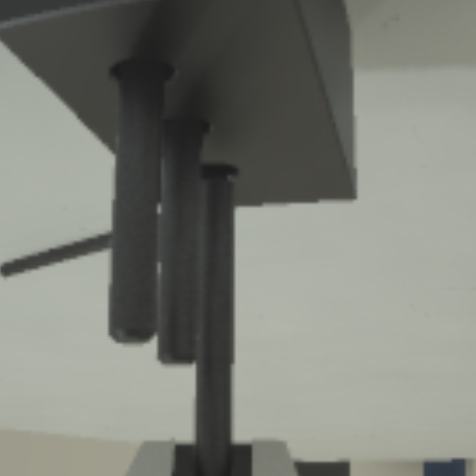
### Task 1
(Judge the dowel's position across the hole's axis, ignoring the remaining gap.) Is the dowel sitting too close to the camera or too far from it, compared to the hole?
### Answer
Too close
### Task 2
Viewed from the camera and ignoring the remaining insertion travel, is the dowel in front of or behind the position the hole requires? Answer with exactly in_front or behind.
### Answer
in_front
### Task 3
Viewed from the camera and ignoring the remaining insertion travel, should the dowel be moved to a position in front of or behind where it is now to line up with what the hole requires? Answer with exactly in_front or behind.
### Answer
behind
